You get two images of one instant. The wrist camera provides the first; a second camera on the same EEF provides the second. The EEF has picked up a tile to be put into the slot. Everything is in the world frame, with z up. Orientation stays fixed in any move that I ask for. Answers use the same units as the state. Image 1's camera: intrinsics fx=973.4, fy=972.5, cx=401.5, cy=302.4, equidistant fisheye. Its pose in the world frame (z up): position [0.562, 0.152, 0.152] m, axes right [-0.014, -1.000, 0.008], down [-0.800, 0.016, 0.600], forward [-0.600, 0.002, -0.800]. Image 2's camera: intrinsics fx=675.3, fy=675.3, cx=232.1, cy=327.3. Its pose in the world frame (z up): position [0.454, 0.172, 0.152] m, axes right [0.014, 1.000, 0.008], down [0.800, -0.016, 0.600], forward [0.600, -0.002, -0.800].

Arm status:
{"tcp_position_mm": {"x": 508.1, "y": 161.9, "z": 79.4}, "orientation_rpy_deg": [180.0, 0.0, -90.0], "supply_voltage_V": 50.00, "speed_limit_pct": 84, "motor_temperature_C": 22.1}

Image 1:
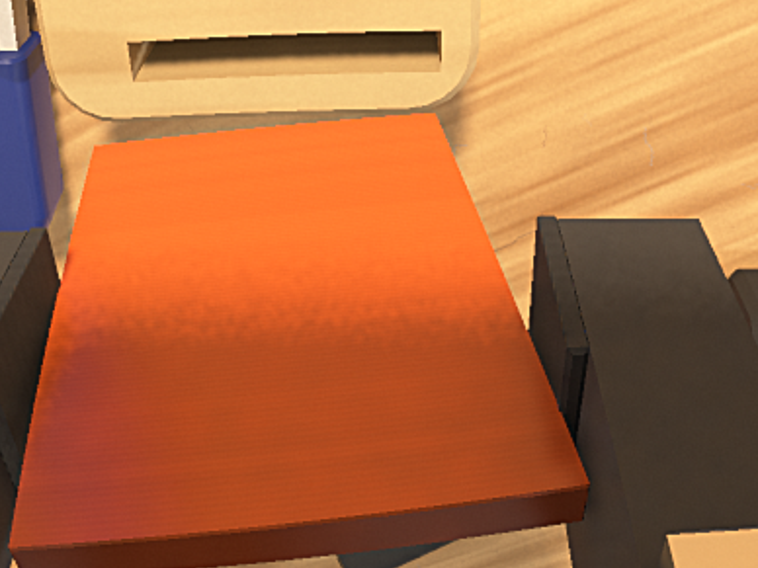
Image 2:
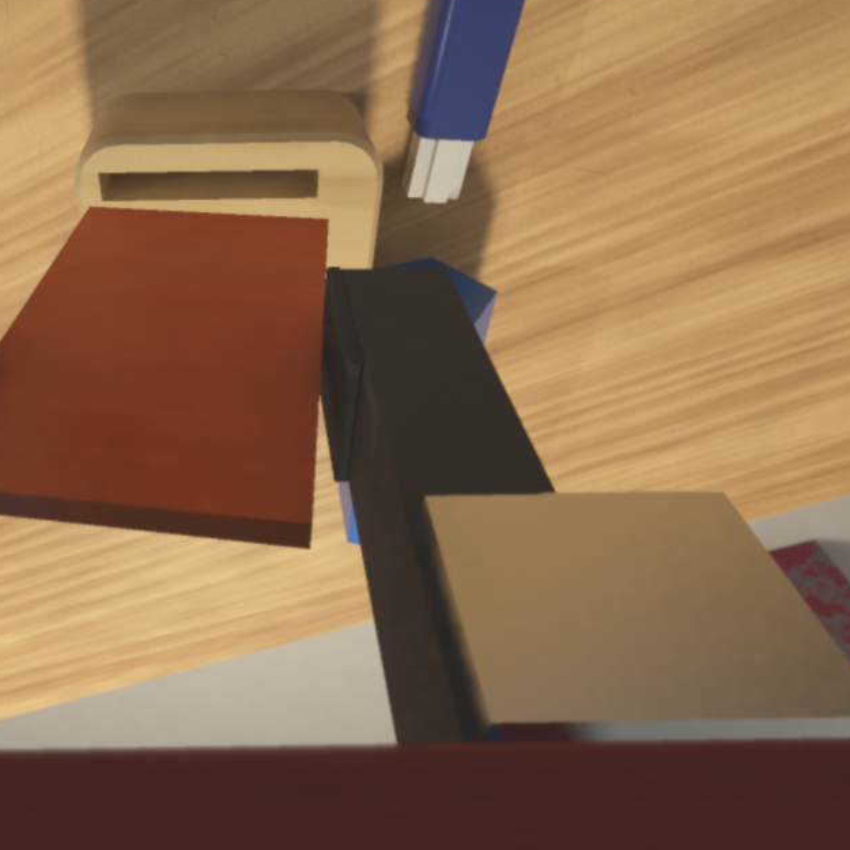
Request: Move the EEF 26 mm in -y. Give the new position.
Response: {"x": 508.1, "y": 135.9, "z": 79.4}
